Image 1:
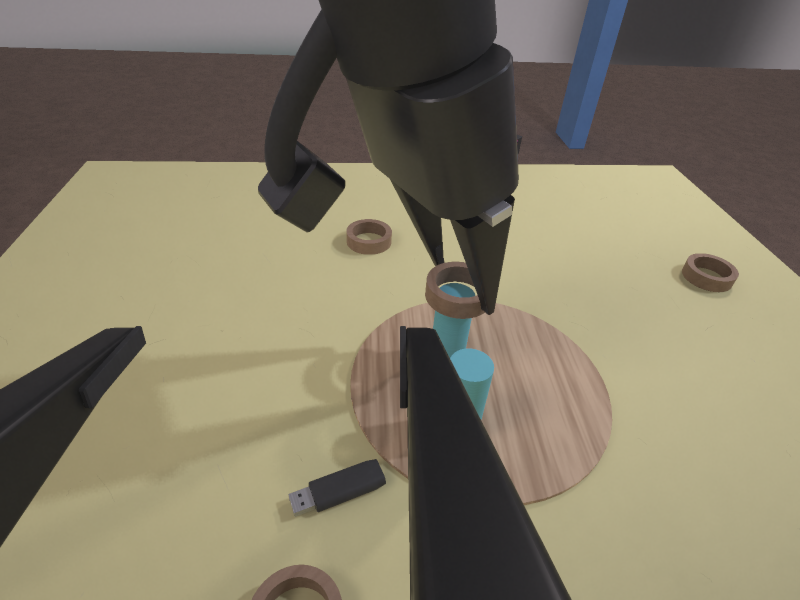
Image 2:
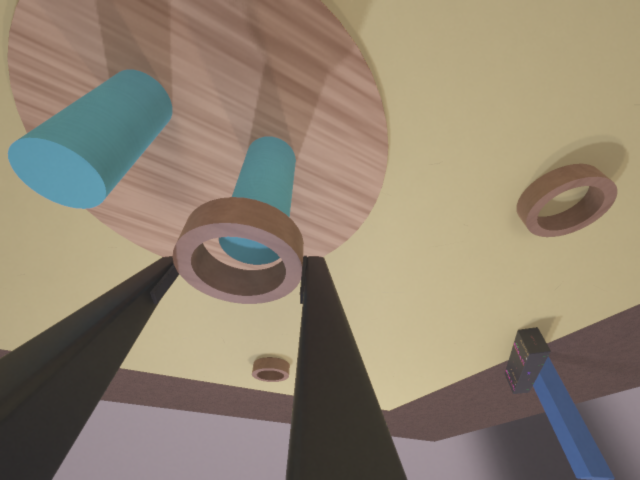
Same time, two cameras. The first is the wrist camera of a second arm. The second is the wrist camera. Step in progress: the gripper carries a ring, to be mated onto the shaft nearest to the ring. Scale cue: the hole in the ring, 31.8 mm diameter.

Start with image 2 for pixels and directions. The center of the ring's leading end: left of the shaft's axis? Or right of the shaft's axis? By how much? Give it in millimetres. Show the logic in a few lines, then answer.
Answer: Leading end at [245, 243], shaft at [252, 243]
Gap along the axis ≈ 0.2 mm
Pushed straight on, it lands at [246, 242]
Its miss has a component of 6.8 px left
Scale that way ≈ 2.76 px/mm
Offset = 6.8 / 2.76 = 2.5 mm
Answer: 2.5 mm left

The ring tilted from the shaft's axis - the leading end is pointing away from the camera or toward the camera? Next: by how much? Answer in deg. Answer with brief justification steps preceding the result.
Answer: If it were straight, the ring would be seen about 48° from end-on
It's seen about 48° from end-on
Its rear end leans 48 - 48 = 0°
Answer: 0°
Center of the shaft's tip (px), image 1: [456, 294]
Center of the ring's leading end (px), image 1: [458, 296]
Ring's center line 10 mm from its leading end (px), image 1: [460, 284]
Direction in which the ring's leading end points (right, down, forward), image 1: [-0.05, 0.76, 0.64]
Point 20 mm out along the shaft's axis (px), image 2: [242, 288]
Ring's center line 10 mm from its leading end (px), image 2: [240, 263]
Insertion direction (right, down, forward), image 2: [0.00, -0.72, 0.70]
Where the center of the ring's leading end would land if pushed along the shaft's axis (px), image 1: [458, 297]
